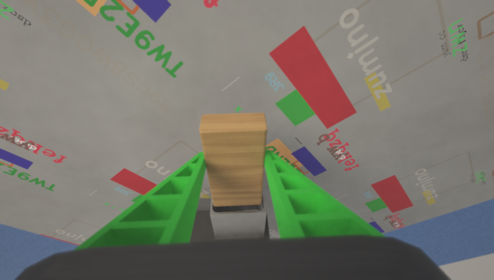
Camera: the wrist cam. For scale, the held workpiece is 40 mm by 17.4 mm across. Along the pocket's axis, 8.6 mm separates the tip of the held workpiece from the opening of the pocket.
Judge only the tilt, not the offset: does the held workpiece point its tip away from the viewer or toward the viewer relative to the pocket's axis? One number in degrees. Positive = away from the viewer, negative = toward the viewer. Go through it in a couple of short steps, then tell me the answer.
Tip at [237, 196]
50 mm back along its center line: [235, 156]
If it were straight, that would be at [235, 156]
The difference has a component of 0.0 px away from the viewer
At about 1.05 px/mm, that's 0.0 / 1.05 = 0.0 mm
Its tail end leans asin(0.0 / 50) = 0° that way
So: 0
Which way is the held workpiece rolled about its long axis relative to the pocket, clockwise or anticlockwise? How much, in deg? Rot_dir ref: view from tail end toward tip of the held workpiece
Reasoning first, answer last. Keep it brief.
Across its tip, its midline runs from [214, 197] to [260, 195]
Matched to the pocket, that would run from [214, 197] to [260, 195]
So it's rolled about 0°
So: 0°
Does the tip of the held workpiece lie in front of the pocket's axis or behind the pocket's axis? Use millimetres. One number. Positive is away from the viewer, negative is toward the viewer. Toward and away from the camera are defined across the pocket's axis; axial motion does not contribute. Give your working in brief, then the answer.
Tip at [237, 196], pocket at [238, 200]
Gap along the axis ≈ 8.6 mm
Pushed straight in, it lands at [237, 202]
Its miss has a component of 2.0 px toward the viewer
Scale that way ≈ 1.0 px/mm
Offset = 2.0 / 1.0 = 2.0 mm
So: -2.0
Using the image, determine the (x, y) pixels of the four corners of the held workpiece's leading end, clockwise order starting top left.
[214, 189], [259, 187], [261, 204], [213, 206]
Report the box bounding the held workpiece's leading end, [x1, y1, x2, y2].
[213, 187, 261, 206]
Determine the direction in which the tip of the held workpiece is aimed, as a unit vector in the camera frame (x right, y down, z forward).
[0.00, 0.73, 0.68]
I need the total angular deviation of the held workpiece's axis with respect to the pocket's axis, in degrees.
0
